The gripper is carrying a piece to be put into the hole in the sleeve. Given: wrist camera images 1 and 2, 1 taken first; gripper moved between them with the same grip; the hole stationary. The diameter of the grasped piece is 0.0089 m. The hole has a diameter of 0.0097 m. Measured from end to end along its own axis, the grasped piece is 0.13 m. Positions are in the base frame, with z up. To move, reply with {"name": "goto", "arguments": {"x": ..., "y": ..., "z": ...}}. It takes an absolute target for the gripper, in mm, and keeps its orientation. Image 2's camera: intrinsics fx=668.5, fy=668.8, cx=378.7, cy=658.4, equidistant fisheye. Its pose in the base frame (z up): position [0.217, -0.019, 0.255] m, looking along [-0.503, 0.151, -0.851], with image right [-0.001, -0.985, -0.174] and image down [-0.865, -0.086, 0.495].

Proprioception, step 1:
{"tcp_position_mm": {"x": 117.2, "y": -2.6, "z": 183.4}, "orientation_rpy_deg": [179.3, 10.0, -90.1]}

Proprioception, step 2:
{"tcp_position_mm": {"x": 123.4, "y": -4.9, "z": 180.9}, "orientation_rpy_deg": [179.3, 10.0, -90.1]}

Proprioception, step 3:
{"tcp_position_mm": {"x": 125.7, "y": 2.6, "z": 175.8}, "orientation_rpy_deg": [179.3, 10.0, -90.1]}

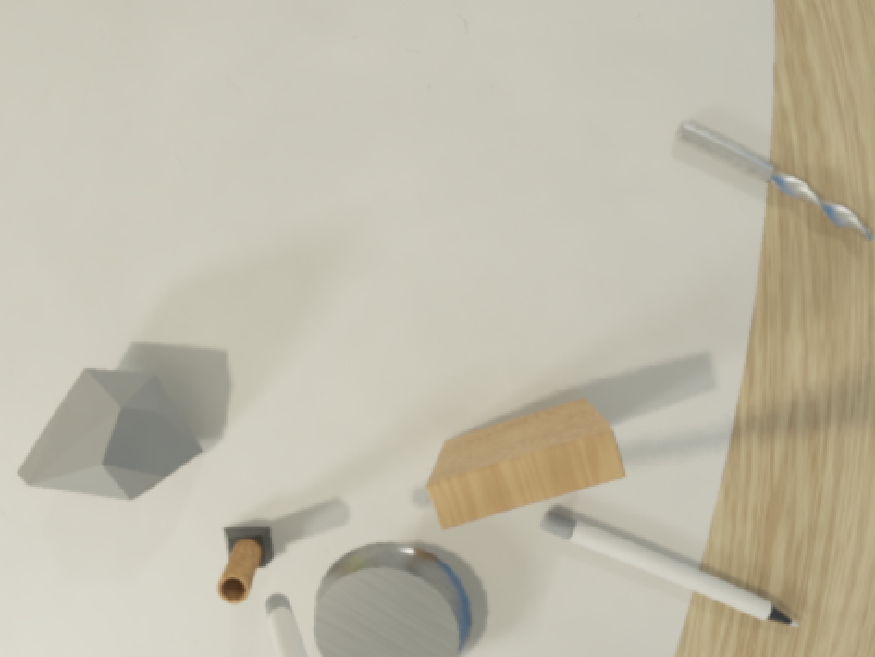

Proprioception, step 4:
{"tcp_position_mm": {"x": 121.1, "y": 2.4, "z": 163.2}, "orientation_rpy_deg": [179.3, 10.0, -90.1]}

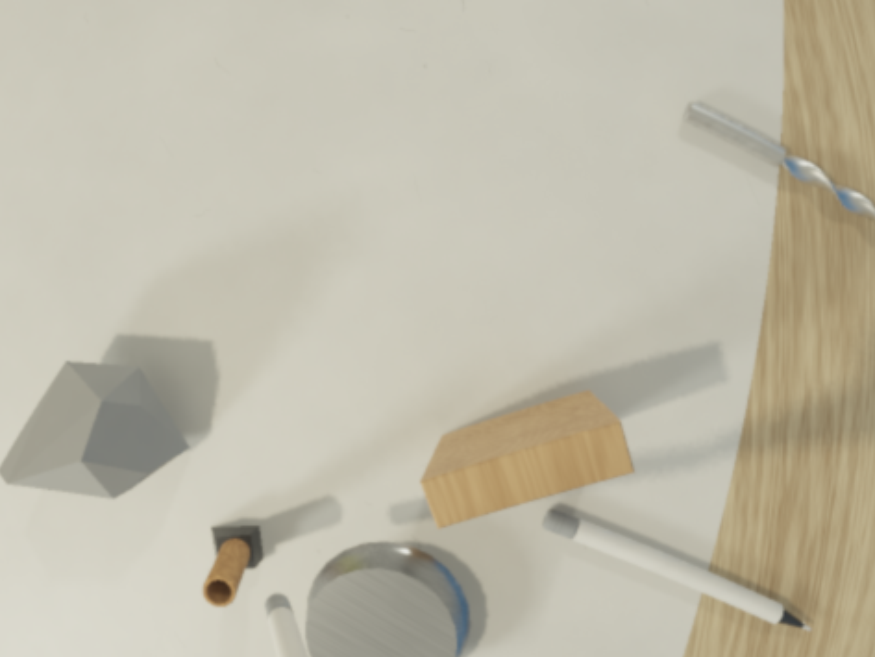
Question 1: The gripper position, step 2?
{"x": 123.4, "y": -4.9, "z": 180.9}
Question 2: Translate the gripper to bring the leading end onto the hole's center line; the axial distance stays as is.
{"name": "goto", "arguments": {"x": 122.8, "y": 23.8, "z": 168.0}}
